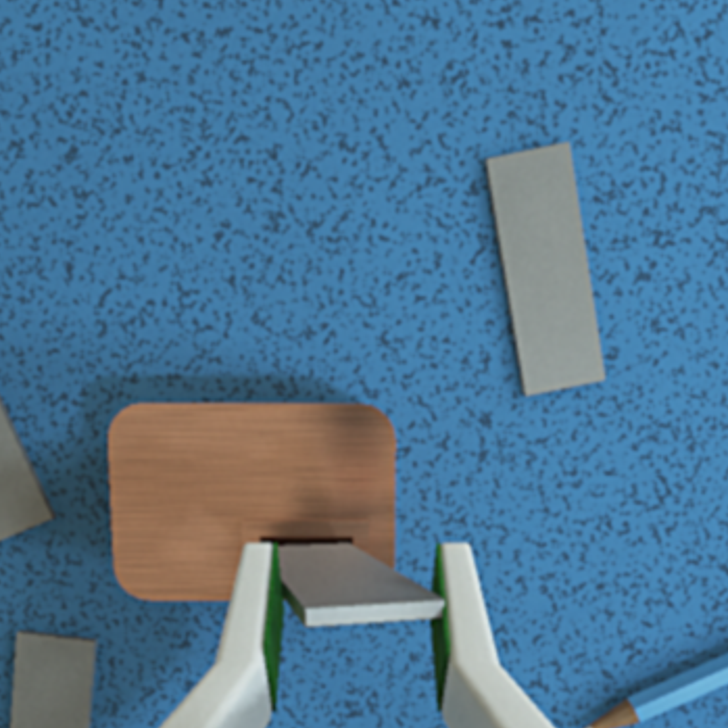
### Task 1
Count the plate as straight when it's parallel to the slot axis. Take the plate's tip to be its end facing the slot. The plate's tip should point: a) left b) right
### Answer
b
